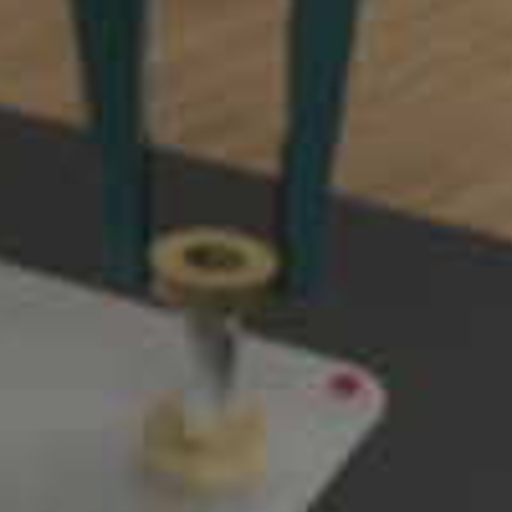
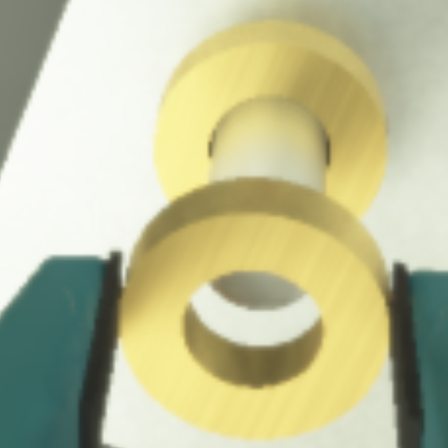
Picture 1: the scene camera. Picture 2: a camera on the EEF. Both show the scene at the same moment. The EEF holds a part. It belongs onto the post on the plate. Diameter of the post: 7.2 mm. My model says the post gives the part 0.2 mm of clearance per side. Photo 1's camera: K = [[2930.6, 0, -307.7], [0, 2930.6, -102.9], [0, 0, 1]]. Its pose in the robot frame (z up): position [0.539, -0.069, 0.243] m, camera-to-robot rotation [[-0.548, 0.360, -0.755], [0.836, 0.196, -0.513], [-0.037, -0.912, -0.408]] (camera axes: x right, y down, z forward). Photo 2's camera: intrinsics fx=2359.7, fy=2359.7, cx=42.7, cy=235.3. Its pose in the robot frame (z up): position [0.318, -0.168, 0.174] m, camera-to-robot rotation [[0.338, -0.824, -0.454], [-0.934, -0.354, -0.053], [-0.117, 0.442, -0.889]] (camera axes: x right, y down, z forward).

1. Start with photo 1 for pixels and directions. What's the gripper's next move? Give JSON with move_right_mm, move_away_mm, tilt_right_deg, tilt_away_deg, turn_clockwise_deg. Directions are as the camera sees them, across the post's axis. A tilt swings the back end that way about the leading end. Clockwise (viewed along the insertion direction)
{"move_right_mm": -0.1, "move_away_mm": 0.1, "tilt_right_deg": -1, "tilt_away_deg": -5, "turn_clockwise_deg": 0}
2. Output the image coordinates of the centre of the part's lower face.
(211, 290)
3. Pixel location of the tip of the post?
(209, 314)
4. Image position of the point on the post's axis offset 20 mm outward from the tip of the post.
(215, 167)
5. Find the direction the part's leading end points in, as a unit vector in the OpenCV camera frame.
[0.00, 0.94, 0.33]
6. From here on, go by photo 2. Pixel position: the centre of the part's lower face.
(257, 288)
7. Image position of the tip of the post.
(260, 263)
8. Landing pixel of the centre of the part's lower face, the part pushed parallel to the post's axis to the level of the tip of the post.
(259, 261)
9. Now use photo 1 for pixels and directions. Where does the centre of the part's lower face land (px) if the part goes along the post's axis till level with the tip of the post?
(210, 315)
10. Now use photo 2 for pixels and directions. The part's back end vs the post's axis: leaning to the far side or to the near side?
far side
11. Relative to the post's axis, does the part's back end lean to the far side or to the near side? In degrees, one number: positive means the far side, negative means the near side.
5
